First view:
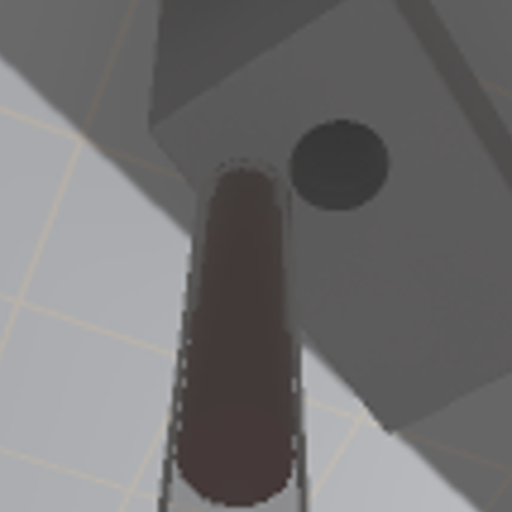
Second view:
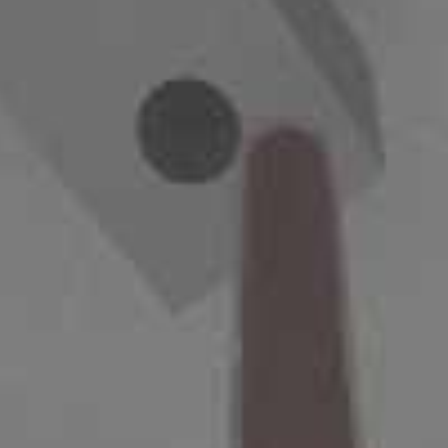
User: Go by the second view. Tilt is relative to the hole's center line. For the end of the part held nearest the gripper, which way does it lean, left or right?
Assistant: right
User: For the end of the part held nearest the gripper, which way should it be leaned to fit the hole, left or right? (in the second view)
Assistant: left
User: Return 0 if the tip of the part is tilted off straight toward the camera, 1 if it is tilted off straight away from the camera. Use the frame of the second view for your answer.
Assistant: 0
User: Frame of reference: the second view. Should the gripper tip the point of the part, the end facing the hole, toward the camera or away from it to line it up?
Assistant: Away from it
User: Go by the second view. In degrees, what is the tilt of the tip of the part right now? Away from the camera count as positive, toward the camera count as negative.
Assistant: -7.5°
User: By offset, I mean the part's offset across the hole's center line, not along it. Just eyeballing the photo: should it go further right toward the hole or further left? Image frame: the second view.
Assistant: It should go further left.
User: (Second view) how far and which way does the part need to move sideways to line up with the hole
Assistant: 10.0 mm left
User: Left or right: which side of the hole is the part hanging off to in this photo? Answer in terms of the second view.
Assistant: right
